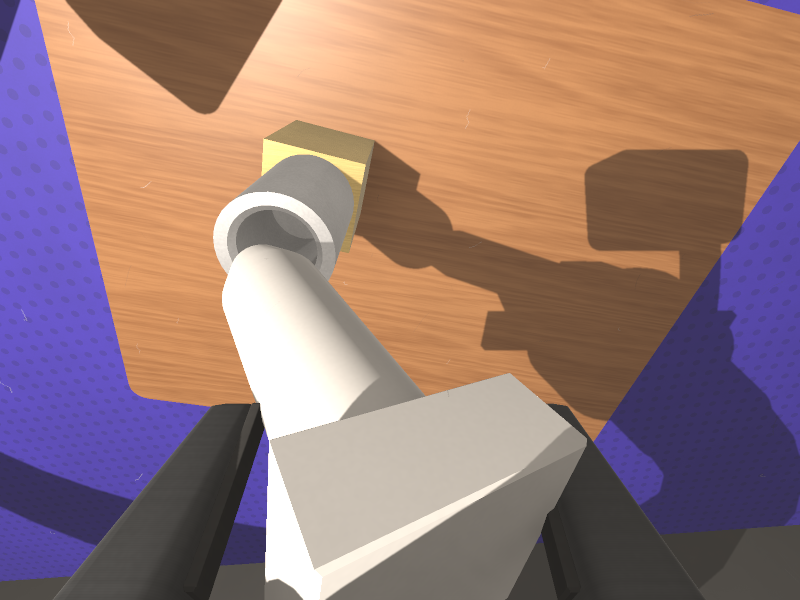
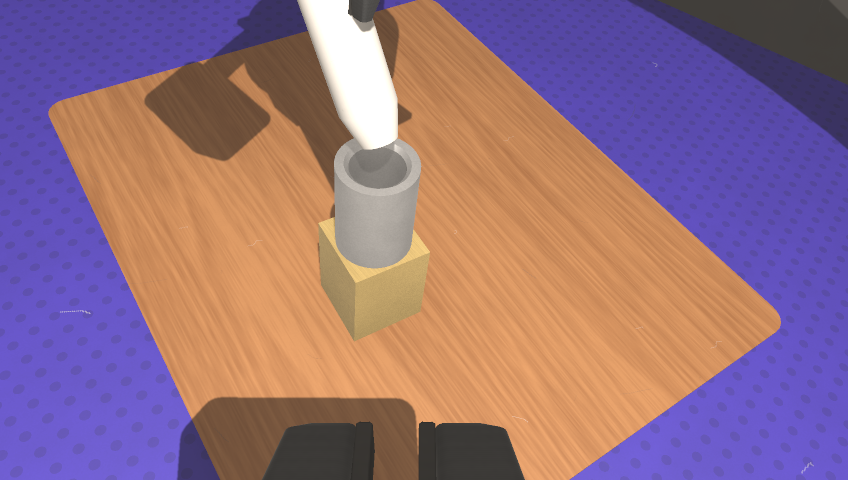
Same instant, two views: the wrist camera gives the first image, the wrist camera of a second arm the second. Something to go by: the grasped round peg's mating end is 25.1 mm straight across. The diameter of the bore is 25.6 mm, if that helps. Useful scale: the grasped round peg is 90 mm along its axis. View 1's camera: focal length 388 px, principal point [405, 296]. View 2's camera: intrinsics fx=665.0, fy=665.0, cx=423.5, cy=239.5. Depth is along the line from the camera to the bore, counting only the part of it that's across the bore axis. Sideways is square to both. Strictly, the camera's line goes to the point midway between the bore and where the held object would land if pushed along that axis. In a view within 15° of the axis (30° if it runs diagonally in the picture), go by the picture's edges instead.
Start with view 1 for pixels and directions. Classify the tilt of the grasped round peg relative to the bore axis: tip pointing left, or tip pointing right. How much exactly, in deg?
left, 24°
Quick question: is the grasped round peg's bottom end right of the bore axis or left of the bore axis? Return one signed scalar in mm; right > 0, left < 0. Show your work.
Tip at [261, 271], bore at [275, 251]
Gap along the axis ≈ 13.5 mm
Pushed straight in, it lands at [274, 251]
Its miss has a component of 0.2 px left
Scale that way ≈ 3.36 px/mm
Offset = 0.2 / 3.36 = 0.1 mm
=> -0.1
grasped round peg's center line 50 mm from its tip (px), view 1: [323, 378]
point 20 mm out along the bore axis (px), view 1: [254, 282]
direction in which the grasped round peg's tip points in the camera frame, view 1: [-0.51, -0.46, 0.73]
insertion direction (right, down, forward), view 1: [0.00, -0.52, 0.85]
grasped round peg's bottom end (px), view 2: [379, 140]
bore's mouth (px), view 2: [377, 163]
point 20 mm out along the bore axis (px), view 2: [379, 129]
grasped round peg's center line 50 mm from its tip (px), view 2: [339, 22]
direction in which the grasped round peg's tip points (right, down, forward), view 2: [0.27, 0.84, 0.46]
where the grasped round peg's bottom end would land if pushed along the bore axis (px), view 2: [378, 163]
